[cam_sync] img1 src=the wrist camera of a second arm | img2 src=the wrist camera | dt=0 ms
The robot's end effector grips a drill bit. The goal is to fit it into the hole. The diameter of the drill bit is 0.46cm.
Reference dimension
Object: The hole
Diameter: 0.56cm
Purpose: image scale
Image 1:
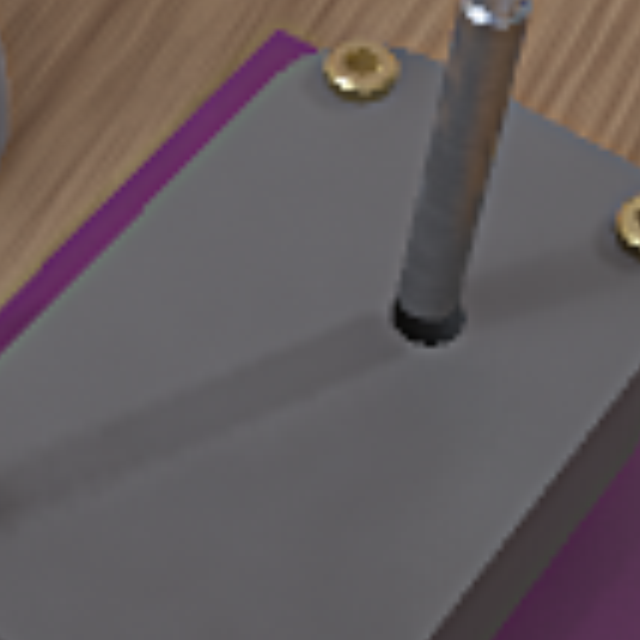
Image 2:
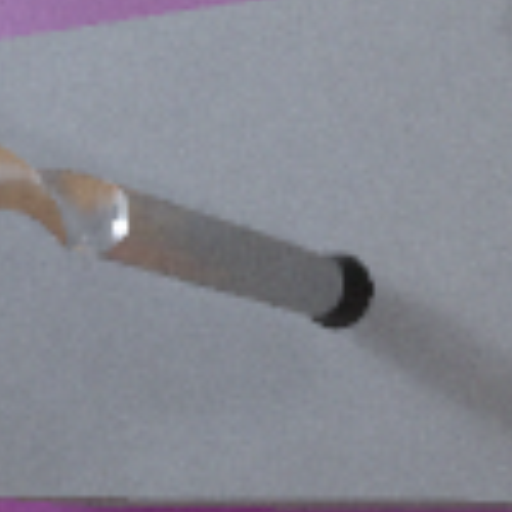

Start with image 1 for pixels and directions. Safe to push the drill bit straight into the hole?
Yes. It's lined up and straight, so slide it straight in.
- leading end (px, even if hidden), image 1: [427, 299]
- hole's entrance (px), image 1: [427, 315]
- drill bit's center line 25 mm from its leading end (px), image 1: [481, 65]
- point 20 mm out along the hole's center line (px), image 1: [470, 137]
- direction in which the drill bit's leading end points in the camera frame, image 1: [0.01, 0.60, 0.80]
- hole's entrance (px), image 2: [336, 290]
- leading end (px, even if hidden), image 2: [315, 285]
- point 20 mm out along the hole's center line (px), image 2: [209, 251]
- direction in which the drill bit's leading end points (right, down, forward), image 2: [0.59, 0.20, 0.78]
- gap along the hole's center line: 2.4 mm
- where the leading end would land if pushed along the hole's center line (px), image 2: [329, 289]
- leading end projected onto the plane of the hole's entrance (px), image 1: [422, 319]
